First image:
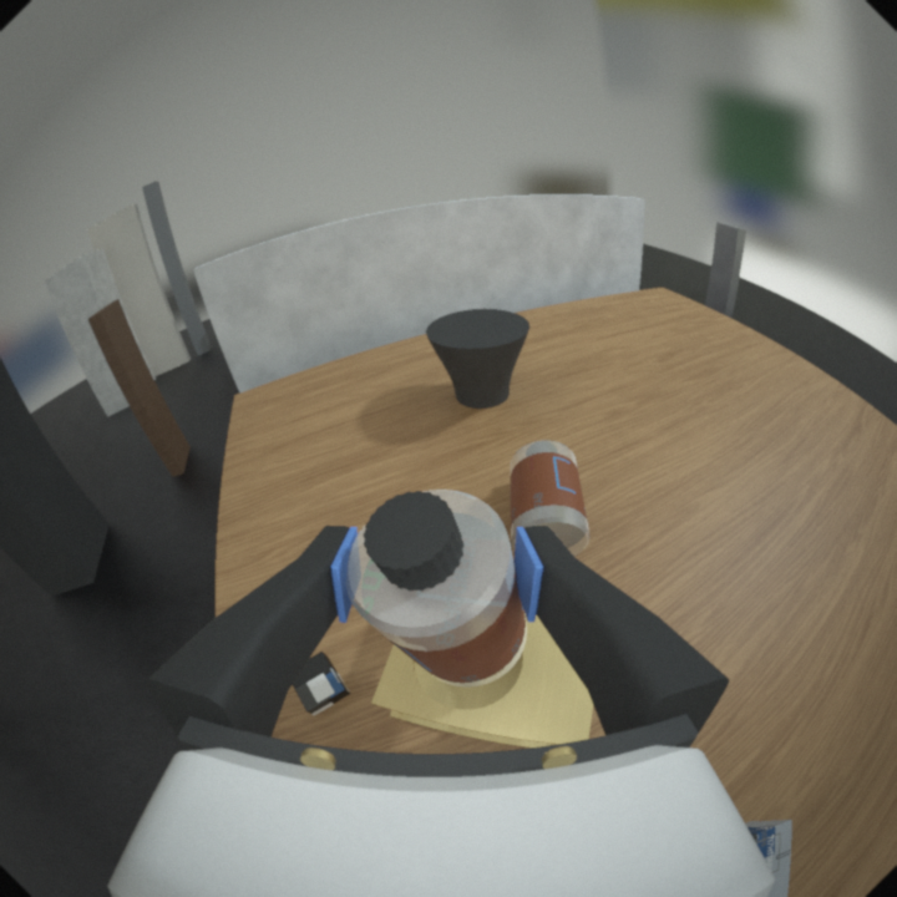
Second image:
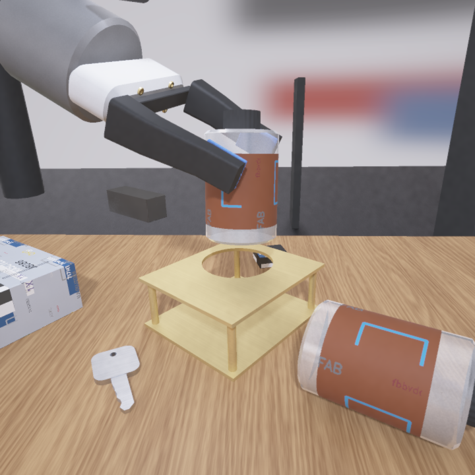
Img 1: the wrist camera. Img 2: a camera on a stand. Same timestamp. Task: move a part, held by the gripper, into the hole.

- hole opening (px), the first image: x=467, y=657
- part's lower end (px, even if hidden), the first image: x=470, y=633
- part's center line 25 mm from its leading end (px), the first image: x=457, y=612
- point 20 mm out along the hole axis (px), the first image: x=464, y=643
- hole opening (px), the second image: x=237, y=261
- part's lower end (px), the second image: x=241, y=237
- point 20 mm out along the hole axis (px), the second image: x=236, y=235
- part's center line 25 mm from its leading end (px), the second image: x=241, y=201
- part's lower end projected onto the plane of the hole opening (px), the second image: x=241, y=264
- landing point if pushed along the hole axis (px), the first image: x=472, y=649

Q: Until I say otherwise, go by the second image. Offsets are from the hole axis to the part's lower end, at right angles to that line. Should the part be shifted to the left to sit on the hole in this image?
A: Yes

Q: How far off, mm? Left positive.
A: -2.8 mm

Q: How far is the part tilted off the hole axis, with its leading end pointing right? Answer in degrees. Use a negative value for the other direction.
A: -1

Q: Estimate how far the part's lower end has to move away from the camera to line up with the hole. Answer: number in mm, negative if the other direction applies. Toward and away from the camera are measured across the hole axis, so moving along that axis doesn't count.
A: 4.2

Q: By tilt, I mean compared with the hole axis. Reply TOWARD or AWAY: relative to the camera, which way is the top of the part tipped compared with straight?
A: AWAY

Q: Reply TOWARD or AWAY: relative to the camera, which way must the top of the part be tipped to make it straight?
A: TOWARD
